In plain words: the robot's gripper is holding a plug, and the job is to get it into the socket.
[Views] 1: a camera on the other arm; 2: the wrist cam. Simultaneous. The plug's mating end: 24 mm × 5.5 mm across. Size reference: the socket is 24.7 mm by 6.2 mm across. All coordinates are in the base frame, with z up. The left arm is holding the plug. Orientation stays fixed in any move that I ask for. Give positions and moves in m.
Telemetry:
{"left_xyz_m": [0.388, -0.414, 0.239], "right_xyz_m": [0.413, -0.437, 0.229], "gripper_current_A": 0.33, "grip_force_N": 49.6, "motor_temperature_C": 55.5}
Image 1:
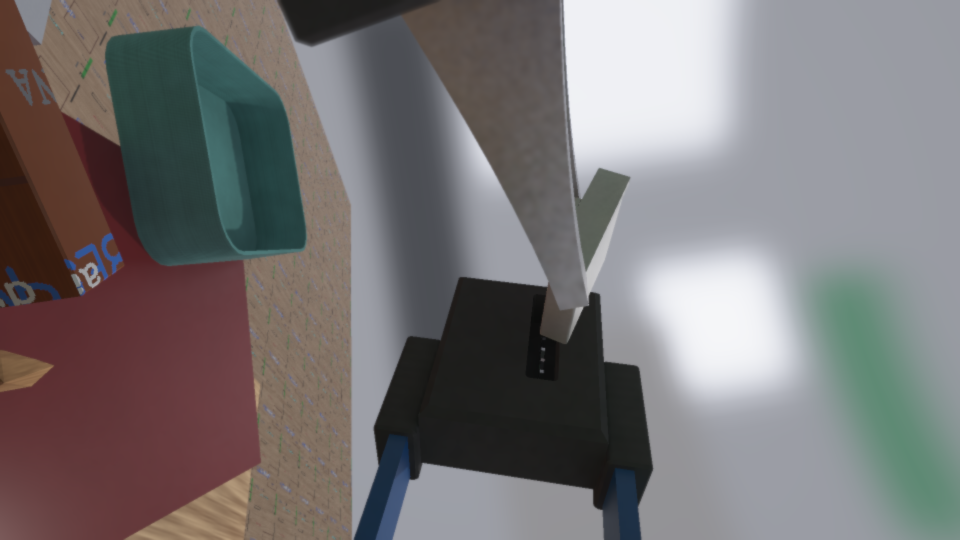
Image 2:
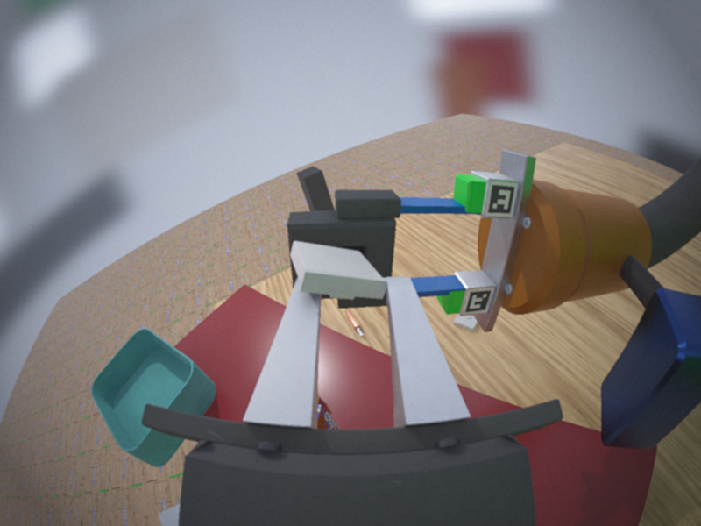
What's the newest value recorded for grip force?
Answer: 49.6 N

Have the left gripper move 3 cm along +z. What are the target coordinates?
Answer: [0.388, -0.414, 0.269]
